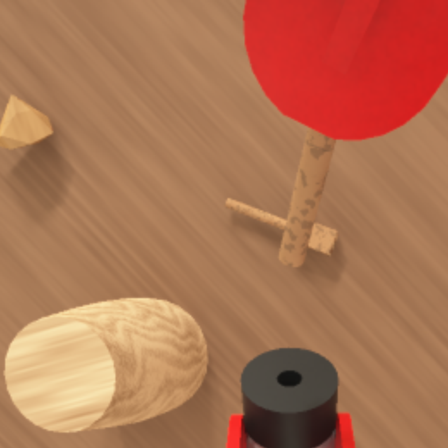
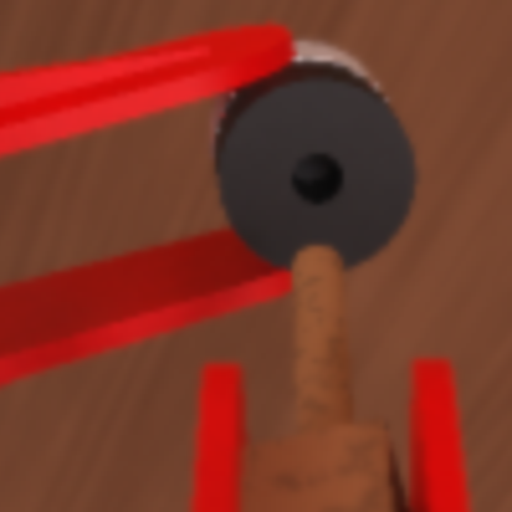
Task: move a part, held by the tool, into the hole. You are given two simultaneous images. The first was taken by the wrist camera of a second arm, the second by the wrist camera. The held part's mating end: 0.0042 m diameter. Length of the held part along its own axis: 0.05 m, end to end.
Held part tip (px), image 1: (291, 258)
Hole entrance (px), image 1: (289, 378)
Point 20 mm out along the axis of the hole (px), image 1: (287, 290)
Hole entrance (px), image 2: (317, 178)
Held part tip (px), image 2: (317, 268)
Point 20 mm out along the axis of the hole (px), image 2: (337, 230)
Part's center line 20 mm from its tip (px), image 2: (323, 397)
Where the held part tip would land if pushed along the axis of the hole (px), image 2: (293, 191)
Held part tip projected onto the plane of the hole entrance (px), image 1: (293, 387)

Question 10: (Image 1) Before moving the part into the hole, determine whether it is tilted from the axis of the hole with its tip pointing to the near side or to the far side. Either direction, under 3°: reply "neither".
Far side

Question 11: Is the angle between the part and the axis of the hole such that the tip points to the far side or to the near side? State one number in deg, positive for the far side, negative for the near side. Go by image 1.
7

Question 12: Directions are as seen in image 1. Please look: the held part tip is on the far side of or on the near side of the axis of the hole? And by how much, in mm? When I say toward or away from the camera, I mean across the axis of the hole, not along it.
2.5 mm to the near side

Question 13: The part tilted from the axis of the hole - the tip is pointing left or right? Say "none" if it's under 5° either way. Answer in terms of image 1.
Left

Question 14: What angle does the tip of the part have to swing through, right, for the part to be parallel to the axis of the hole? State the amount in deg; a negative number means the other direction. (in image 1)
12

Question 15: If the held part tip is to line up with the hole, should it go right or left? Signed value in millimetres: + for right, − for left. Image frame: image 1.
-0.6
